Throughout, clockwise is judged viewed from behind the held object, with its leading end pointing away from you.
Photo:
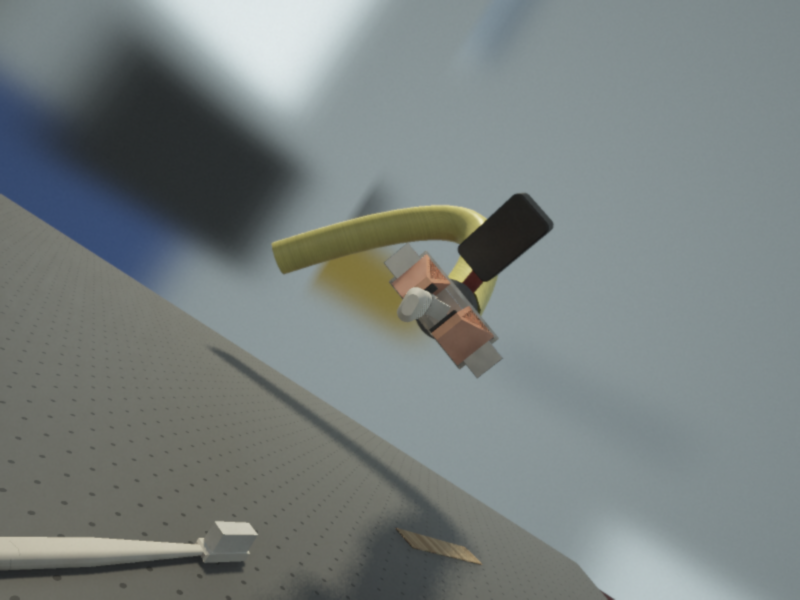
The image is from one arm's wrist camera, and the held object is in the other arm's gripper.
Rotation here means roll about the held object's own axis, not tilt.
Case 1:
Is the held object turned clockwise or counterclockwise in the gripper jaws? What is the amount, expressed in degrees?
clockwise, 21 degrees
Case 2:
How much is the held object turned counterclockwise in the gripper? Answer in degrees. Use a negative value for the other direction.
-21
